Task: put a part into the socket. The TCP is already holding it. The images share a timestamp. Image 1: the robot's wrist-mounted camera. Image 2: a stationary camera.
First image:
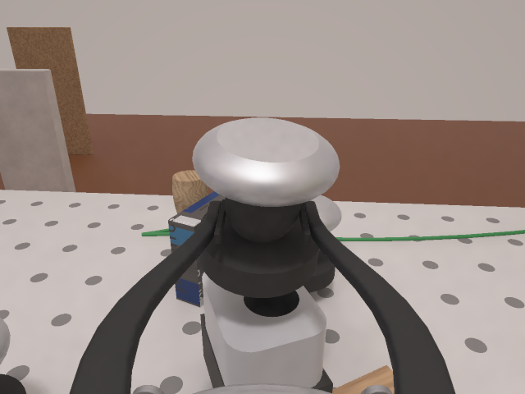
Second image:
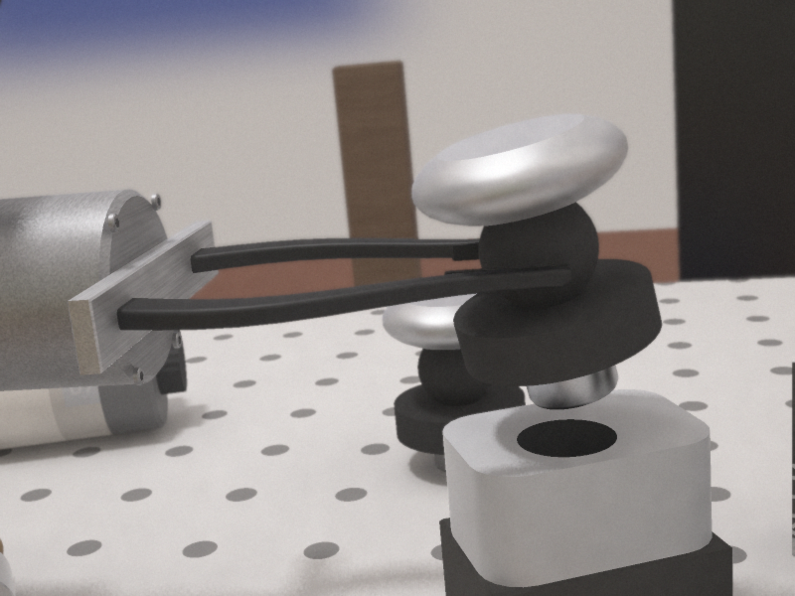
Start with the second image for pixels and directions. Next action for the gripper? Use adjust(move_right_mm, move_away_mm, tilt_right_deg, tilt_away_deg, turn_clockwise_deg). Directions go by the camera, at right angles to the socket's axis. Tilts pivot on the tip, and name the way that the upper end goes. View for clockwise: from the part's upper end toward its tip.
adjust(-2.8, -7.5, 10, 4, 0)
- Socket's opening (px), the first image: (271, 298)
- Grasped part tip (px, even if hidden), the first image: (256, 275)
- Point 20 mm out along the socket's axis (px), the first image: (271, 263)
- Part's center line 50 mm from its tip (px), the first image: (263, 189)
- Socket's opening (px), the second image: (566, 437)
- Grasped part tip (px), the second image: (574, 389)
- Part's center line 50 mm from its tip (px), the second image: (531, 222)
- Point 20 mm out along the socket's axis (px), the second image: (562, 369)
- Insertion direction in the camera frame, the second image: [0.09, 0.96, 0.25]
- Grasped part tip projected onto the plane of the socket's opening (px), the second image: (576, 427)
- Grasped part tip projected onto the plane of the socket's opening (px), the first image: (256, 294)
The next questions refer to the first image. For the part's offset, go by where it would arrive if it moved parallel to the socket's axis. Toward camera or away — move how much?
3 mm toward the camera.
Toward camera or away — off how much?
3 mm away from the camera.
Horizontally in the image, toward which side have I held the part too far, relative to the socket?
The left.
